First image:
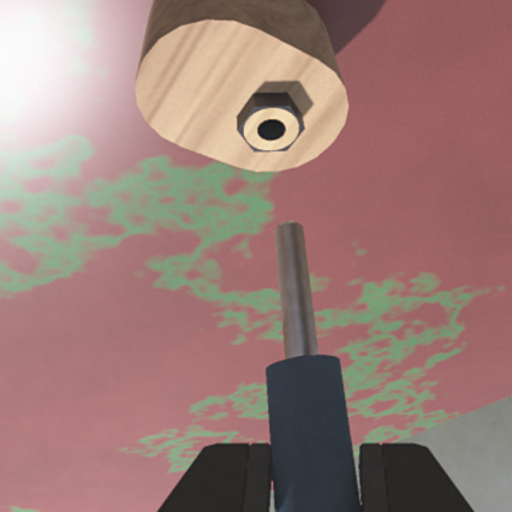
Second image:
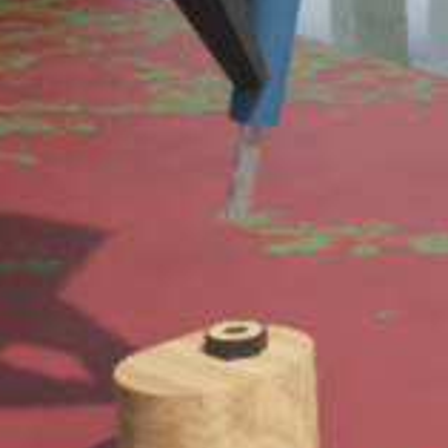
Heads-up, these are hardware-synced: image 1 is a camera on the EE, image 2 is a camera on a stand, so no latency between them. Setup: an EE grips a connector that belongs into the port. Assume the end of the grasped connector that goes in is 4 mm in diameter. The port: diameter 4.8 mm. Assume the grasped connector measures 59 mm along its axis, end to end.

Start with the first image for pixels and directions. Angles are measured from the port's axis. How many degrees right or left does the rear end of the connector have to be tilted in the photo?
2° right.

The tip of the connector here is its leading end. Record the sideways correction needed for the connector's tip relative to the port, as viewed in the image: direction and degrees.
Left, 2°

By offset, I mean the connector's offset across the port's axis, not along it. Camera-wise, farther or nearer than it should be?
Farther

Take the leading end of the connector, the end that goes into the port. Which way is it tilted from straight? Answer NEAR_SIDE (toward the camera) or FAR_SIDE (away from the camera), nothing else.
NEAR_SIDE

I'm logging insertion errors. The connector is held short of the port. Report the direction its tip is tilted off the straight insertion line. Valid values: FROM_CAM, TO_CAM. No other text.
TO_CAM

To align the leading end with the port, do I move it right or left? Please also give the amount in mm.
left, 0.7 mm

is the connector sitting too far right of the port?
yes

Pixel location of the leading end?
[288, 225]

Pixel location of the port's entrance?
[271, 129]

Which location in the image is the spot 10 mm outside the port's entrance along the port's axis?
[276, 172]

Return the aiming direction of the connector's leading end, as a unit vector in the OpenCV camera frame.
[-0.12, -0.80, 0.59]

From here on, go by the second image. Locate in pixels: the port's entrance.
[235, 330]

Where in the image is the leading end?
[236, 220]

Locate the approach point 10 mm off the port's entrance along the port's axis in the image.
[232, 274]

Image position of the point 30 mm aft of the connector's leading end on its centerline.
[265, 51]

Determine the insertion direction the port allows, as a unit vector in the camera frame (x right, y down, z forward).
[0.03, 0.98, 0.17]

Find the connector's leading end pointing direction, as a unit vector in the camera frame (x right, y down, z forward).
[-0.20, 0.96, 0.21]

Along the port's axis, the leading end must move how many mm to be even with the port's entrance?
19.3 mm

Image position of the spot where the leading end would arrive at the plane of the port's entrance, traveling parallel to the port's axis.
[242, 328]

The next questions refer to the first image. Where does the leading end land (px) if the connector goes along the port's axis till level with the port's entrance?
[276, 134]
